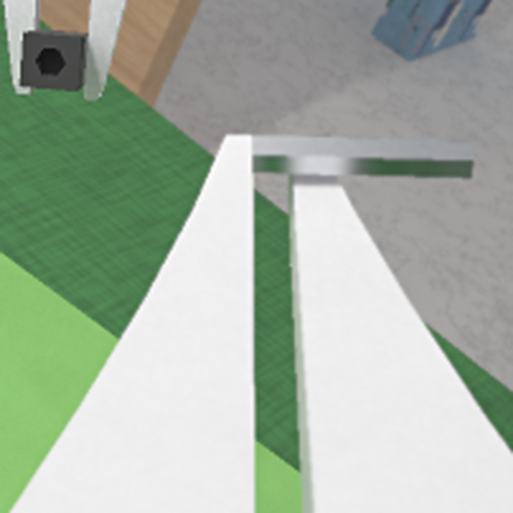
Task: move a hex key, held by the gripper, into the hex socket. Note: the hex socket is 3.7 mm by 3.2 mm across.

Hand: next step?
Tilt the hex key's rear end 3 degrees right and 3 degrees down in the image, pivoting on its tip. Turn it 4 degrees clockwise, as seen from its rear end. Move the hex key 25.2 mm left and 7.8 mm up in the image. Then guide it straight in.
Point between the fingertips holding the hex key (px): [270, 162]
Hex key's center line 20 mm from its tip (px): [268, 141]
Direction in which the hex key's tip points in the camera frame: [0.04, -0.10, 0.99]
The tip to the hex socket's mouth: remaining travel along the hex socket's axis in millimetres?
Can't tell exactly when looking along the axis: roughly 6 to 23 mm. A side view would help.
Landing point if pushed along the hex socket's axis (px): [260, 126]
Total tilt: 5 degrees
